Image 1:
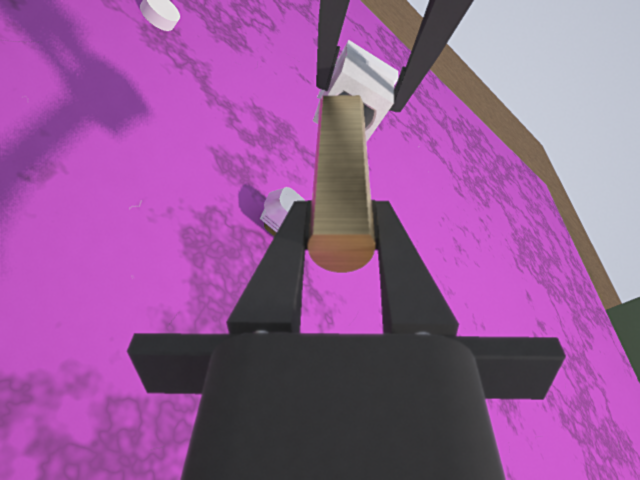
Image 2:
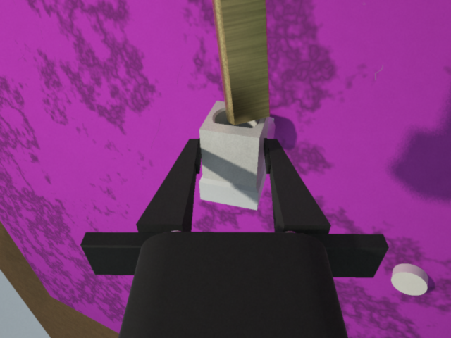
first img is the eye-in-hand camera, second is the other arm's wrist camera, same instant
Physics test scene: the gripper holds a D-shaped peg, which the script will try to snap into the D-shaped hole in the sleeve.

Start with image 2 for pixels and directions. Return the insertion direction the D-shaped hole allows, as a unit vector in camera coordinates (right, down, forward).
[0.01, 0.77, 0.64]

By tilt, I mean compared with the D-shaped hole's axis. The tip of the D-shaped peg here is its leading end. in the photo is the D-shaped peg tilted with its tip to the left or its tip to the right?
right

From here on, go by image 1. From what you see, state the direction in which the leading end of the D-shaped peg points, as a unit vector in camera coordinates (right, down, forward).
[0.04, -0.64, 0.77]

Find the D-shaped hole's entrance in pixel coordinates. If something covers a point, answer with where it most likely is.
[352, 112]

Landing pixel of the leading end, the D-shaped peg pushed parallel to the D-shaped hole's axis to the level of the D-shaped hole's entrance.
[341, 105]

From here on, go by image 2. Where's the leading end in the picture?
[248, 115]

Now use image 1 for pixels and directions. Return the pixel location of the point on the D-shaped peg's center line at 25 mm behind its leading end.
[341, 134]

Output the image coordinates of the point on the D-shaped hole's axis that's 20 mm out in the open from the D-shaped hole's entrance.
[348, 131]

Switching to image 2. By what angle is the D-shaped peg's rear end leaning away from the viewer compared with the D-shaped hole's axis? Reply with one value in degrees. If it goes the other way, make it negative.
1

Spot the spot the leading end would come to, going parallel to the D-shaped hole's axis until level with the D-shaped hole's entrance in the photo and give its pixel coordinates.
[248, 119]

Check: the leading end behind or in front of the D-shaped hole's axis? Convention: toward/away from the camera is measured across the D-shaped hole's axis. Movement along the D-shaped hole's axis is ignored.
In front

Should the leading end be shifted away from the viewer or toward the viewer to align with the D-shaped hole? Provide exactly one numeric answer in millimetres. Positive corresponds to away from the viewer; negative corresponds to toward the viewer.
1.6

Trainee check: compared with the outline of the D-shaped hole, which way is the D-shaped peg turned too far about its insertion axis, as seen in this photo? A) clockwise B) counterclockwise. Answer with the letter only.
B

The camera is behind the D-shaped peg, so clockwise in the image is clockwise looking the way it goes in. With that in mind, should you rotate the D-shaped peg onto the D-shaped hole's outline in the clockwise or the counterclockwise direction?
Rotate it in the clockwise direction.

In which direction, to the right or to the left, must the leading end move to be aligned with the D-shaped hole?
Left

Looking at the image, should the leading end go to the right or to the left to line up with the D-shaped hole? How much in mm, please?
5.4 mm left

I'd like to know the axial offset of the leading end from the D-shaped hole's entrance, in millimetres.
2.6

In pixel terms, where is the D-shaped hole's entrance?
[236, 117]

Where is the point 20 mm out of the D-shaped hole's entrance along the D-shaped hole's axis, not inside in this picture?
[236, 76]

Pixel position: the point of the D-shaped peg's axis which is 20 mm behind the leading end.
[244, 72]

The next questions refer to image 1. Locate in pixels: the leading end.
[341, 107]
